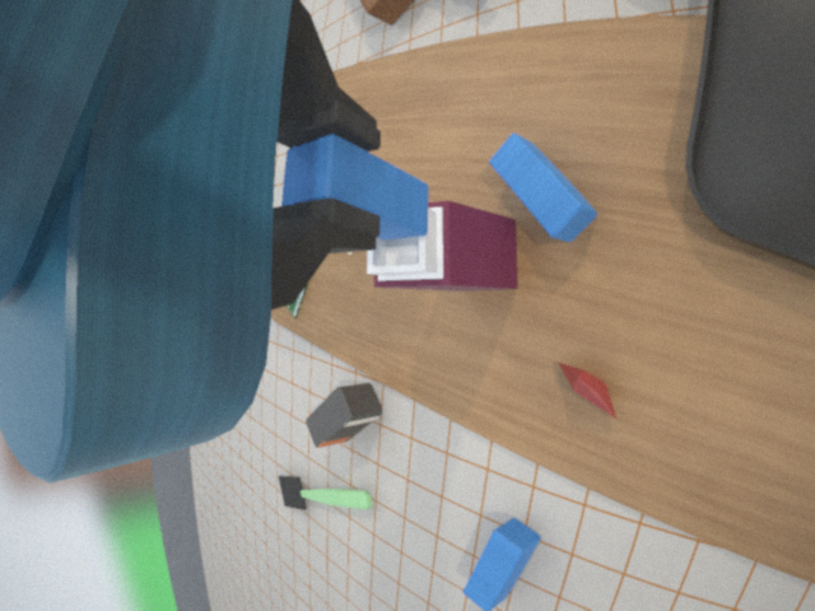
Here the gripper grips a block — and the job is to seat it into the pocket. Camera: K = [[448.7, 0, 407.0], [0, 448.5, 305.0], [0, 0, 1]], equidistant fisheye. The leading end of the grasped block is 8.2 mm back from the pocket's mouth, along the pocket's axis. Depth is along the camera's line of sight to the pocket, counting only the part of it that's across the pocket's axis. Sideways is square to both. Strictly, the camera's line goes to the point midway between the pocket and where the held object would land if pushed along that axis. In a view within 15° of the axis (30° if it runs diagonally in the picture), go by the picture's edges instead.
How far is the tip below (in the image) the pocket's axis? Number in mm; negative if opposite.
-11.3
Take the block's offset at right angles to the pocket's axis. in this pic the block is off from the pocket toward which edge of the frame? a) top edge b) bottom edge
a
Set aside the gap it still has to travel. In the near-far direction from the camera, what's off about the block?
It's too near the camera.
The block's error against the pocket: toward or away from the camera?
Toward
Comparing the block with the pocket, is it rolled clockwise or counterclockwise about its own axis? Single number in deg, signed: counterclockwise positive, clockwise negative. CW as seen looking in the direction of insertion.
0
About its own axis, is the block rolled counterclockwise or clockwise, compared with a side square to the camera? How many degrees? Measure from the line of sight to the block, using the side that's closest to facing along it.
26 deg counterclockwise
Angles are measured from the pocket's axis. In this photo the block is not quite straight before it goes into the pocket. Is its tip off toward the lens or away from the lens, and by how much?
Toward the lens, 9°
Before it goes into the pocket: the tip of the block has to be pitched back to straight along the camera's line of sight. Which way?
Away from the lens
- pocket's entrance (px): (395, 240)
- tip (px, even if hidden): (406, 212)
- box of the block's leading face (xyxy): [386, 186, 427, 238]
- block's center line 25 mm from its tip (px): (364, 195)
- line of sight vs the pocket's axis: 27 deg
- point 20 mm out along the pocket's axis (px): (370, 232)
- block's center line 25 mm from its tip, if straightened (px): (373, 198)
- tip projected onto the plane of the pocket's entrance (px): (415, 216)
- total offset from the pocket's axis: 12.2 mm
